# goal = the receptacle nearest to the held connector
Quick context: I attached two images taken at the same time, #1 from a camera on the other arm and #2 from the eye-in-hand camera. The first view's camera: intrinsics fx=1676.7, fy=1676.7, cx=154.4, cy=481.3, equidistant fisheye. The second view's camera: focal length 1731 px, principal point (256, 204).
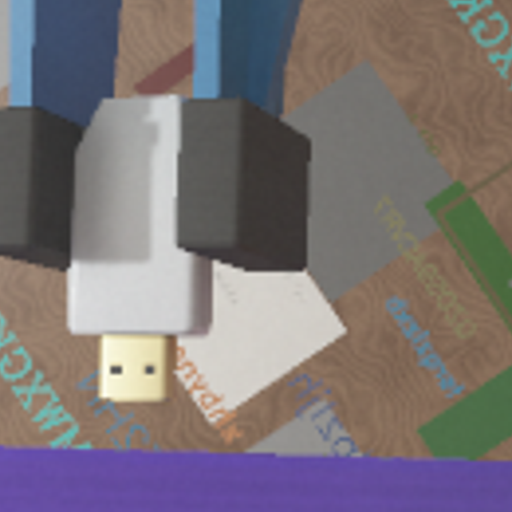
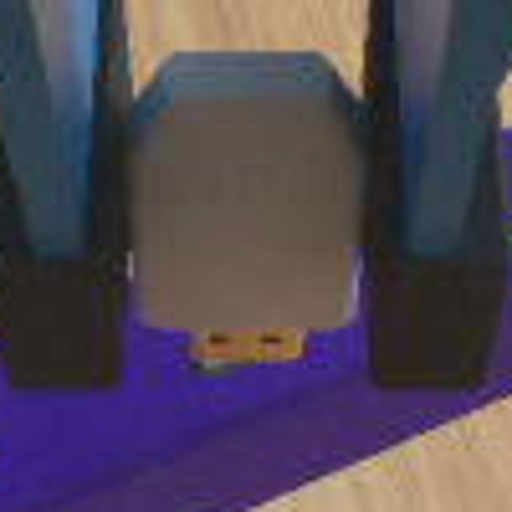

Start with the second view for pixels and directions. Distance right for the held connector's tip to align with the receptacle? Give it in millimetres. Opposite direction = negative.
0.0
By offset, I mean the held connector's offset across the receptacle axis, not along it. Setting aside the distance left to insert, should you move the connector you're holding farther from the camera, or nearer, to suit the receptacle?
Farther
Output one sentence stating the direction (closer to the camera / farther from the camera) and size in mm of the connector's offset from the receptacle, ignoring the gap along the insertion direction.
The connector is 2.9 mm closer to the camera.
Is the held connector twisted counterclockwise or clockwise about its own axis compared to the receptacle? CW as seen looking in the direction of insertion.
Clockwise
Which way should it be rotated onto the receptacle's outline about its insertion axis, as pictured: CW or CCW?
CCW
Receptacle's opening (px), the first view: (123, 450)
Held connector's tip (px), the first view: (137, 401)
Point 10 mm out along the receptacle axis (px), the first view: (126, 351)
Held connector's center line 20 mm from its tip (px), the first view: (142, 209)
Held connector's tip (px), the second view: (244, 347)
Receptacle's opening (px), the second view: (245, 345)
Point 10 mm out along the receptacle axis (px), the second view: (245, 276)
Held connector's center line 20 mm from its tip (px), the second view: (246, 190)
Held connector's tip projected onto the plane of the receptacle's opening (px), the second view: (244, 380)
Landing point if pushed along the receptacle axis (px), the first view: (135, 450)
